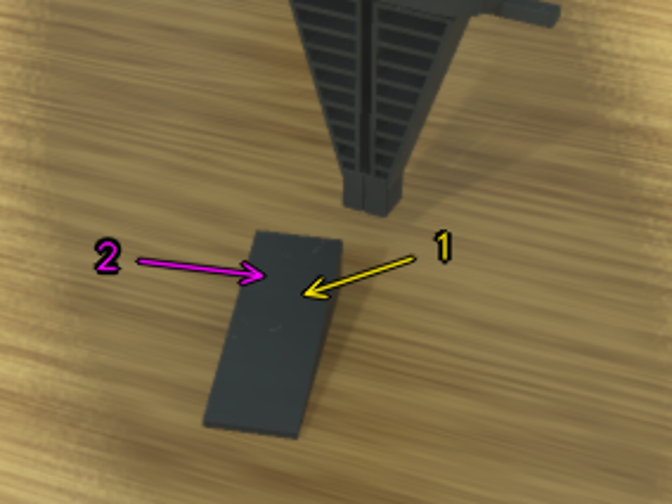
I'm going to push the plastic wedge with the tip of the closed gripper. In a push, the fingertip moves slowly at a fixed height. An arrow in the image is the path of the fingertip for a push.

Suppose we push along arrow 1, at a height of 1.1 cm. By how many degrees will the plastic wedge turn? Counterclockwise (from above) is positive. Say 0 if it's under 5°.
20
